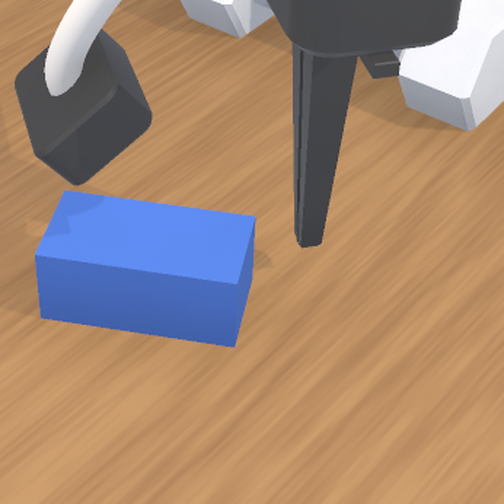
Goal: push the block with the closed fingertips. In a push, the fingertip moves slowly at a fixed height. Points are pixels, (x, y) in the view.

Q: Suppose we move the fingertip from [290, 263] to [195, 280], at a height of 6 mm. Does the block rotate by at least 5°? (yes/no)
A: no
